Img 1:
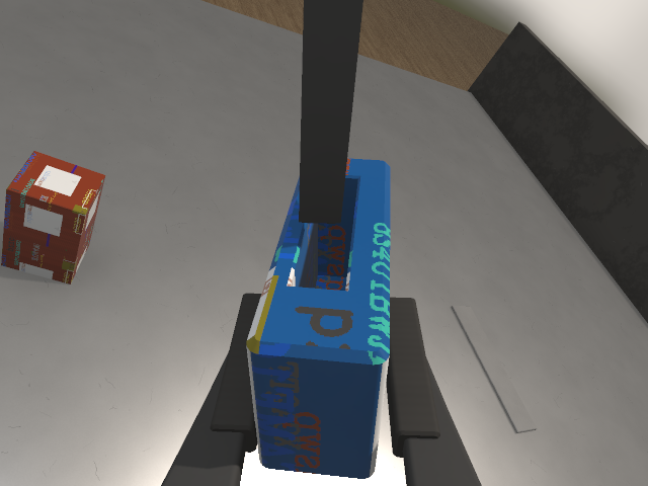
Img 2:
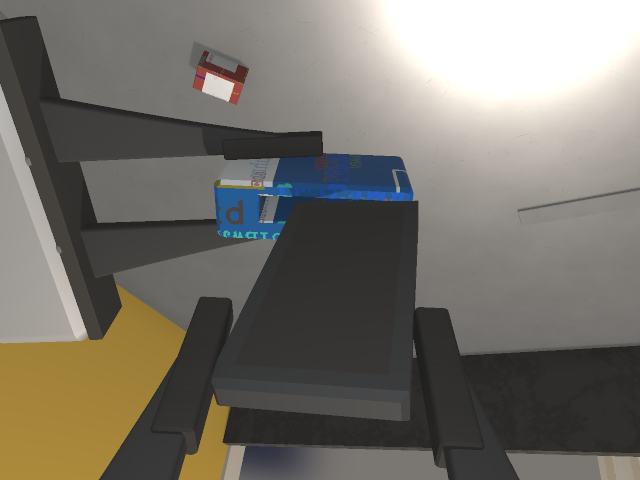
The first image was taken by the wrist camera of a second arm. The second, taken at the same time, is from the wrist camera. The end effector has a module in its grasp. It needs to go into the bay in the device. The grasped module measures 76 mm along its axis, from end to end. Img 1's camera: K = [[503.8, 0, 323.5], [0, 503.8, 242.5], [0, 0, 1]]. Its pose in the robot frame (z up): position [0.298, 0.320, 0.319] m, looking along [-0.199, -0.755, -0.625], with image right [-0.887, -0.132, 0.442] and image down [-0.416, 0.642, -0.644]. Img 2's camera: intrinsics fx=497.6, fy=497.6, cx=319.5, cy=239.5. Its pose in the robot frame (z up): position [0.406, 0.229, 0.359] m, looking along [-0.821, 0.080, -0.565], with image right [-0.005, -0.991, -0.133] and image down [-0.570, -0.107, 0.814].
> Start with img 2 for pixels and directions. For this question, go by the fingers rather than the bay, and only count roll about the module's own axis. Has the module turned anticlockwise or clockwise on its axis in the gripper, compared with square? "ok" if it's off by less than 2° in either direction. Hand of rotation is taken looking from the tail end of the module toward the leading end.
anticlockwise

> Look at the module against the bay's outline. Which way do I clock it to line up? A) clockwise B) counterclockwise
A

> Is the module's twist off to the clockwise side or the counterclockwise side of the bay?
counterclockwise

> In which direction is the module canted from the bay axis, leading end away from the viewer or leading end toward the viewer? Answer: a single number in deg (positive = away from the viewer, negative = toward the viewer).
-3

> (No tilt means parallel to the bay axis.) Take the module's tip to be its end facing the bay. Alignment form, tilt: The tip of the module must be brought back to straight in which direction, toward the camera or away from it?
The tip must be brought back 3° away from the camera.

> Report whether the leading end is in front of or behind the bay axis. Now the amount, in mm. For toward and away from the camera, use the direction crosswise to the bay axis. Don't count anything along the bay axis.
3.1 mm in front

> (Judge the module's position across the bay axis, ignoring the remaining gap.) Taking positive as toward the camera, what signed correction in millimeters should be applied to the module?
-3.1 mm

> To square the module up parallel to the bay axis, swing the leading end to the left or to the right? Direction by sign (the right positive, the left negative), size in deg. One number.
-9

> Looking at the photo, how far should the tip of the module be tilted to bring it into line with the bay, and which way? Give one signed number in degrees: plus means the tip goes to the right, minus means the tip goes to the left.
-9°
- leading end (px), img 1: [318, 167]
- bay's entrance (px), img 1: [329, 222]
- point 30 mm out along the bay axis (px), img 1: [333, 65]
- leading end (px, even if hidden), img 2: [356, 210]
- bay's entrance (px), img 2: [318, 211]
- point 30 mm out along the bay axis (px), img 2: [314, 259]
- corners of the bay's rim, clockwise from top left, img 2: [258, 195], [380, 201], [377, 226], [259, 221]
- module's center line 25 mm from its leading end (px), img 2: [345, 253]
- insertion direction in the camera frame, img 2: [0.03, -0.48, 0.88]
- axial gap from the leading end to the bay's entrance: 5.6 mm
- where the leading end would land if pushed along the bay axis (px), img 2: [356, 202]
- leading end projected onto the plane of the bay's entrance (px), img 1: [318, 191]

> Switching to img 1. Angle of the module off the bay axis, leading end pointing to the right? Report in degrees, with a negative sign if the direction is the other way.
-2
